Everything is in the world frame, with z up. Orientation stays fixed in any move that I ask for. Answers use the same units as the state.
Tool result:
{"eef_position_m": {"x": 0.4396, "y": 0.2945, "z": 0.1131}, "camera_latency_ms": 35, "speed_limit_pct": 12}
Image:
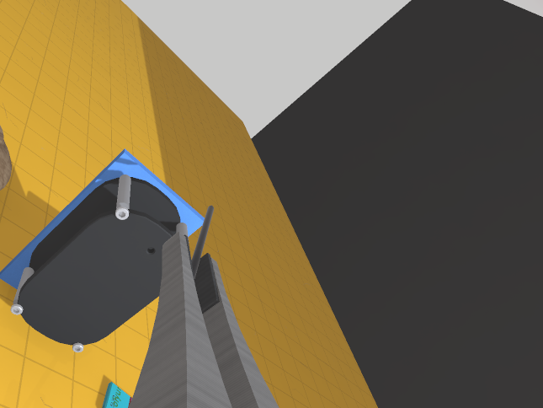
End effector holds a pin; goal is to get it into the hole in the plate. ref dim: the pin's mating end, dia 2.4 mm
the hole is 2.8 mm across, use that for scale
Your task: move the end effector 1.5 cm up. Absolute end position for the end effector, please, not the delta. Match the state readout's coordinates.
{"x": 0.4396, "y": 0.2945, "z": 0.1281}
